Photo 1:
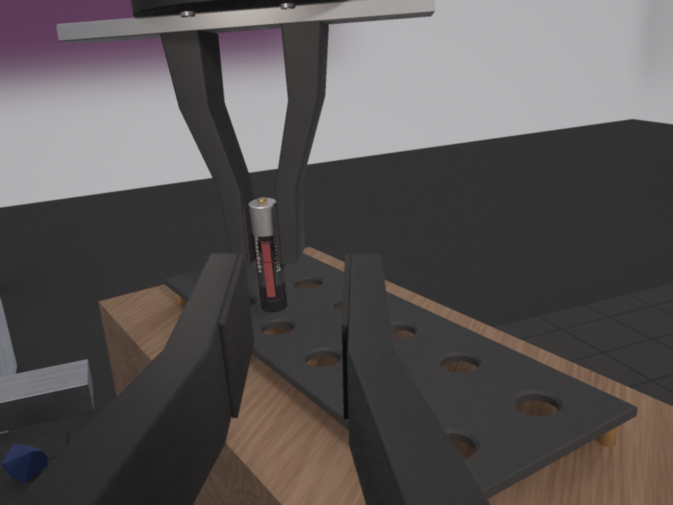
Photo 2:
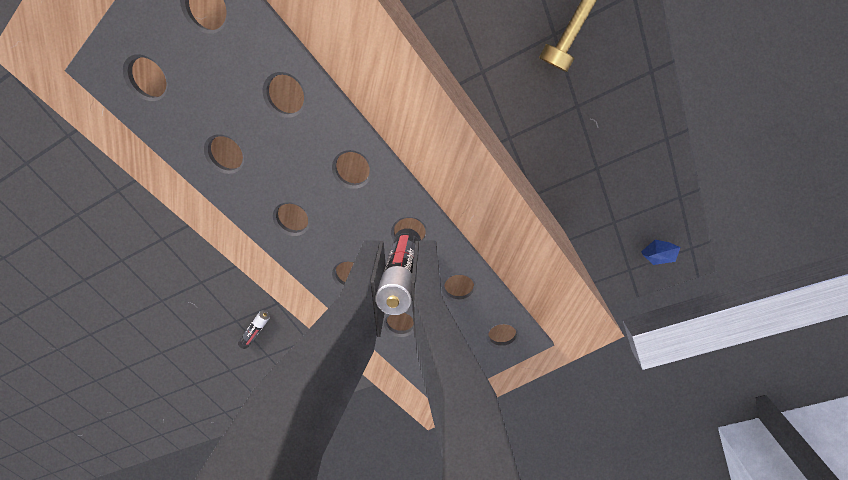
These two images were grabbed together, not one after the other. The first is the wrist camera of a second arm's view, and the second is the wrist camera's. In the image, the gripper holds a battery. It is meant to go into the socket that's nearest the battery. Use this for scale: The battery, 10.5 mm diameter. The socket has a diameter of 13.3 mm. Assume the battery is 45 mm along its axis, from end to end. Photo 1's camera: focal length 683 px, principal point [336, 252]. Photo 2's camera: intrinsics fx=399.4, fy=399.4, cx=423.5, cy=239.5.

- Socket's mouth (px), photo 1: [277, 326]
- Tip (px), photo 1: [274, 306]
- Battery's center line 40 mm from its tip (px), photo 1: [263, 212]
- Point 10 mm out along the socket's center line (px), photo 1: [275, 303]
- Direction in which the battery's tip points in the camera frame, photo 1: [0.07, 0.91, 0.41]
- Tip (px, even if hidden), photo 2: [407, 240]
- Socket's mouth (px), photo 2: [409, 233]
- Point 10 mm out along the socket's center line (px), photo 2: [407, 245]
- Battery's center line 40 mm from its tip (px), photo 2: [394, 293]
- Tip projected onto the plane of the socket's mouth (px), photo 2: [409, 229]
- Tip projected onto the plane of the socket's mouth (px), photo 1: [276, 328]
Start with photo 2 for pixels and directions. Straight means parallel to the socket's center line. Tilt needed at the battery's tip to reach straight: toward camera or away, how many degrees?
Toward, 5°
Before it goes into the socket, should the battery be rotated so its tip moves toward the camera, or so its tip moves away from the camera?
It should be rotated so its tip moves toward the camera.
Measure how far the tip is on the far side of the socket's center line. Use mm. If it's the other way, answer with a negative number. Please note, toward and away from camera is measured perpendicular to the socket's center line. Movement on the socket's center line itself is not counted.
-1.8
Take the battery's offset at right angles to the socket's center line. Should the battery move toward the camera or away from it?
away
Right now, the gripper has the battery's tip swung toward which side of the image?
Right
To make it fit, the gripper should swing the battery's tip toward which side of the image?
Left
